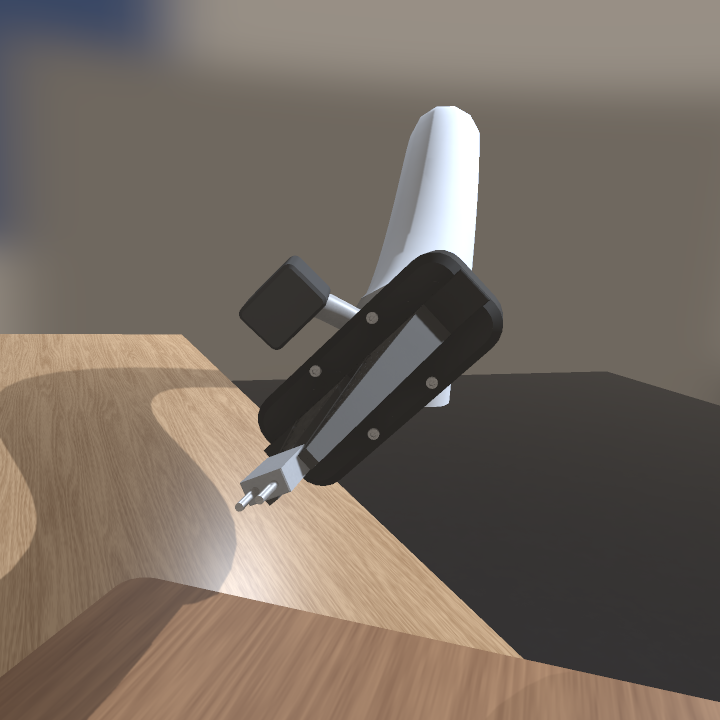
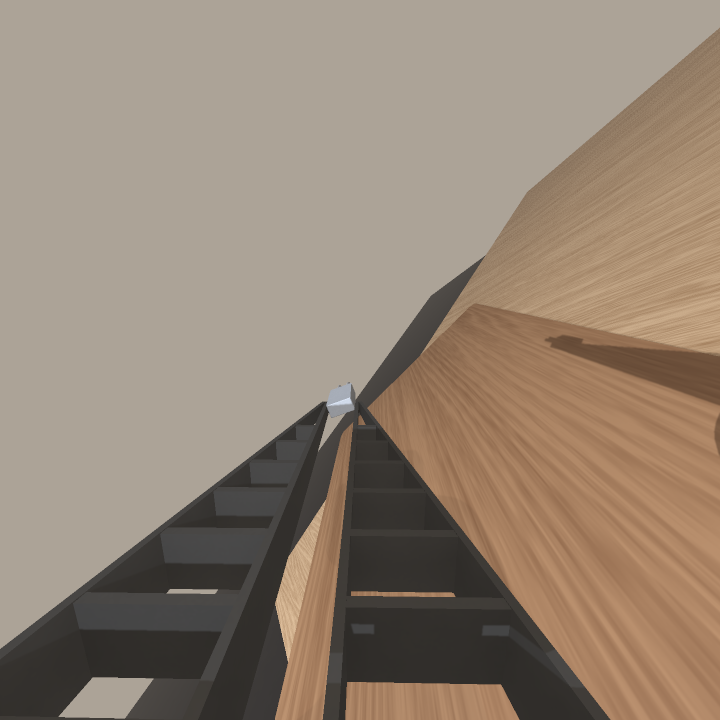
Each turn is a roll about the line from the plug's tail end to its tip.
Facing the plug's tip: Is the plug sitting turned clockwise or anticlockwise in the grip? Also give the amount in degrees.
20 deg clockwise

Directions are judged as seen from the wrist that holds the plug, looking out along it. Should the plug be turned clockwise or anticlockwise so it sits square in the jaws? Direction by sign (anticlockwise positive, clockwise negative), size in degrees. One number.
-20

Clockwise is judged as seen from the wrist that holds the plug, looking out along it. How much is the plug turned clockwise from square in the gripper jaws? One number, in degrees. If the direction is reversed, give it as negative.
-20
